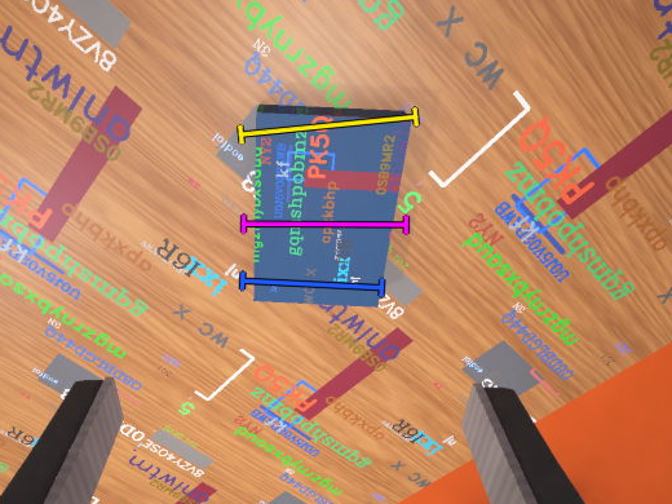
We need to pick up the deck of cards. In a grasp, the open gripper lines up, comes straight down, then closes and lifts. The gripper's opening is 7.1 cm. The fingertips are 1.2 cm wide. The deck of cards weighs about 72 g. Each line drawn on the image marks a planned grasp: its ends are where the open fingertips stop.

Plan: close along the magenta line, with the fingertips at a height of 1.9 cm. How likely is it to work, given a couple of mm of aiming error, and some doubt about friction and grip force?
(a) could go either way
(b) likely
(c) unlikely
c
